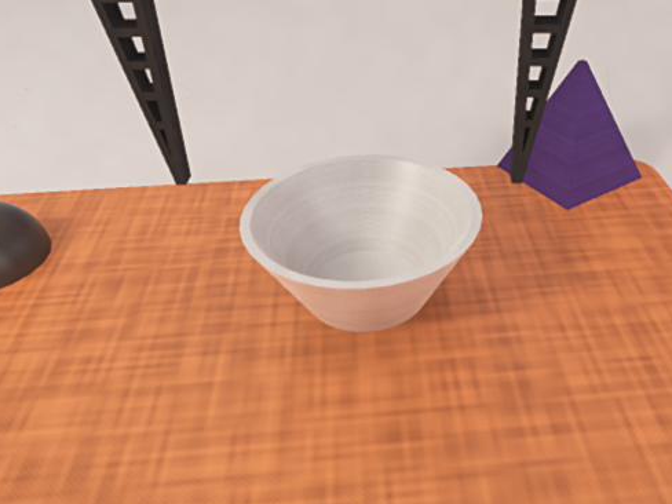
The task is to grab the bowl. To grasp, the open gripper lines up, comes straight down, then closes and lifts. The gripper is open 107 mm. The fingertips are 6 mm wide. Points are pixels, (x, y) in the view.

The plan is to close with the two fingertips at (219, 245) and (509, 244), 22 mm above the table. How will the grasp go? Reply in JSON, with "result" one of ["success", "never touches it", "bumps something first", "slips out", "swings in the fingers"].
{"result": "success"}
